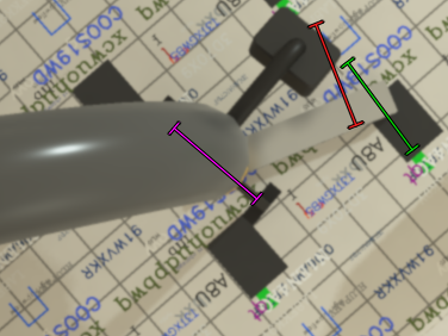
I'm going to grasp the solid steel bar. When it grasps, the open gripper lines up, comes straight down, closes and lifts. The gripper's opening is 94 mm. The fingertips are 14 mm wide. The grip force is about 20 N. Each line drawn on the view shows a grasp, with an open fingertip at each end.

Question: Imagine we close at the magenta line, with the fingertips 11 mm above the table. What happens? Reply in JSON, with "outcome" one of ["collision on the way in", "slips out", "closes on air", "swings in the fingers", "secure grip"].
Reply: {"outcome": "swings in the fingers"}
